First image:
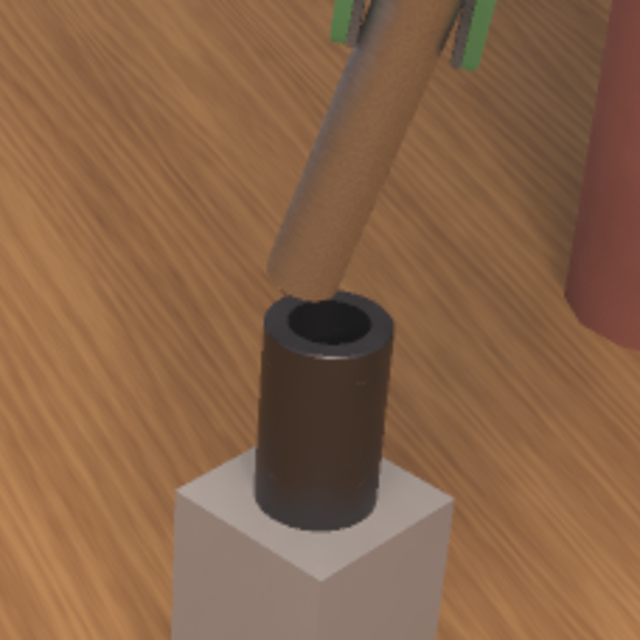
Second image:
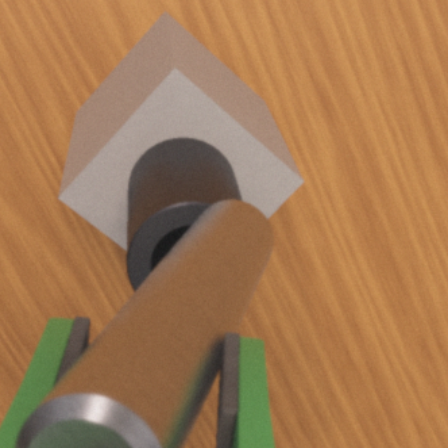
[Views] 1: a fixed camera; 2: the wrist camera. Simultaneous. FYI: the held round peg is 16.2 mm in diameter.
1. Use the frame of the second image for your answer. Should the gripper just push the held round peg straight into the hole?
Not yet. Swing the held round peg's tail end 13° right and 11° to the far side, pivoting on its tip. Move the held round peg 10 mm left and 13 mm to the far side. Then slide it straight in.
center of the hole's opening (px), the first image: (329, 322)
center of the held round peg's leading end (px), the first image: (299, 281)
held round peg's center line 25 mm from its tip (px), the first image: (338, 189)
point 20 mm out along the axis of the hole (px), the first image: (335, 242)
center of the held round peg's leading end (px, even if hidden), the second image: (235, 237)
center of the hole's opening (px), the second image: (192, 264)
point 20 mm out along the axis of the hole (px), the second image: (198, 305)
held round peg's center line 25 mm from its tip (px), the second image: (212, 273)
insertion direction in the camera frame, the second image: [-0.12, -0.39, 0.91]
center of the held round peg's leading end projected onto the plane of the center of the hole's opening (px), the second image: (226, 204)
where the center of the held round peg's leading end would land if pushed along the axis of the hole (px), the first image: (294, 353)
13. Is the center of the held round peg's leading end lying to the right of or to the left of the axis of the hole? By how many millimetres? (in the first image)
left, 7 mm
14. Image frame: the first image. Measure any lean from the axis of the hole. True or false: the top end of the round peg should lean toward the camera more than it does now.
False
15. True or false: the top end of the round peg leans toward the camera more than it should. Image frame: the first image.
True
